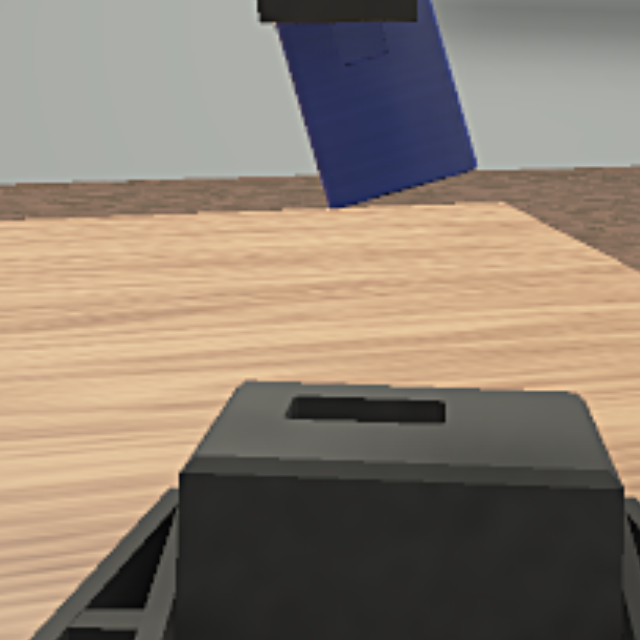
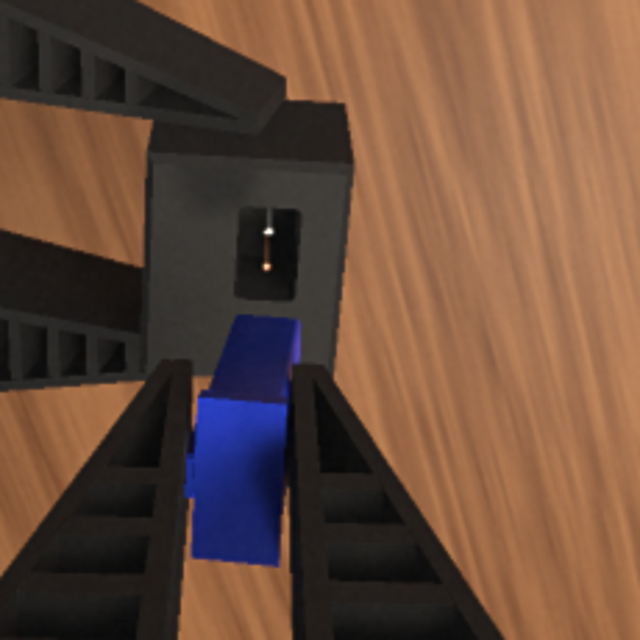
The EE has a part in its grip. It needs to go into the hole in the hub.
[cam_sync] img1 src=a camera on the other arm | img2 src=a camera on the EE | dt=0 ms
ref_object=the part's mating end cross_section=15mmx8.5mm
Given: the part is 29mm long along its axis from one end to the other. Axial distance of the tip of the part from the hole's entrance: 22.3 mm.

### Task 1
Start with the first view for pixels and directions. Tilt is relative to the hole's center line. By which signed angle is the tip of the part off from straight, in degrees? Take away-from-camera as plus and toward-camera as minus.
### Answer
+6.1°
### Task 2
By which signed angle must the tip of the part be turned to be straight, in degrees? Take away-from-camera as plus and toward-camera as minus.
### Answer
-6.1°
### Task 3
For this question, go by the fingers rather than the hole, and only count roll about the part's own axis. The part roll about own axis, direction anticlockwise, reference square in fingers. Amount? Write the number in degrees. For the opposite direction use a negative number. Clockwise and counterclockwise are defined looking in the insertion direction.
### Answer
-0.9
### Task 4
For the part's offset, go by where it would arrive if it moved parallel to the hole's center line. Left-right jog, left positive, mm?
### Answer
3.0 mm
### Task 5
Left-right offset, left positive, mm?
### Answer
-3.0 mm
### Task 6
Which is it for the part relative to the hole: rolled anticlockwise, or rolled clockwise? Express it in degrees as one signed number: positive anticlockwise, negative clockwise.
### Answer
+1.9
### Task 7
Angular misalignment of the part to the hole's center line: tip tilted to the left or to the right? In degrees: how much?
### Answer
17.6 degrees right
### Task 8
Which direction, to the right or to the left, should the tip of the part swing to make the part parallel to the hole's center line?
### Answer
left
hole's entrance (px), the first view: (367, 409)
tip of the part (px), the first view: (403, 182)
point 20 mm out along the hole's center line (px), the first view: (373, 204)
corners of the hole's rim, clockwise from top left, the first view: (294, 395), (446, 400), (446, 424), (282, 419)
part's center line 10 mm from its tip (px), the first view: (375, 86)
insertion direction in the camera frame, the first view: [-0.03, 1.00, -0.04]
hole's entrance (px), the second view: (267, 254)
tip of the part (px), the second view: (265, 374)
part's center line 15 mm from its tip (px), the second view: (252, 424)
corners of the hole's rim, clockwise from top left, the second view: (239, 205), (302, 209), (295, 302), (233, 299)
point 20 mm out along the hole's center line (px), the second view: (267, 343)
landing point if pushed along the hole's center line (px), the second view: (265, 272)
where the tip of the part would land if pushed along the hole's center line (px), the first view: (397, 411)
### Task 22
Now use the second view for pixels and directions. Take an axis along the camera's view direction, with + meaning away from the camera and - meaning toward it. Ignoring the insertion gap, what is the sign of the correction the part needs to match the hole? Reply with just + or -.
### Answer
-
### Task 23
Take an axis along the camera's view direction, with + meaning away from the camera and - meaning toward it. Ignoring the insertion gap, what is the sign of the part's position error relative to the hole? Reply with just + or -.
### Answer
+
